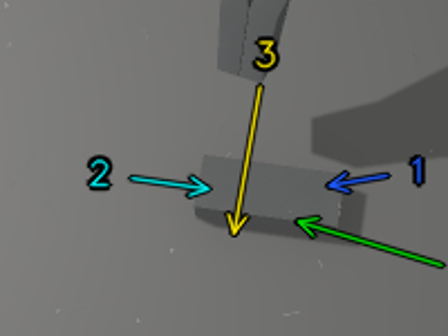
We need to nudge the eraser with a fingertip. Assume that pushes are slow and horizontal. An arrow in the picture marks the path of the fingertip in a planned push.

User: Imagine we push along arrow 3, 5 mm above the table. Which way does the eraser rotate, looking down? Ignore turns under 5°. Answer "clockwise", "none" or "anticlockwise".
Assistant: anticlockwise
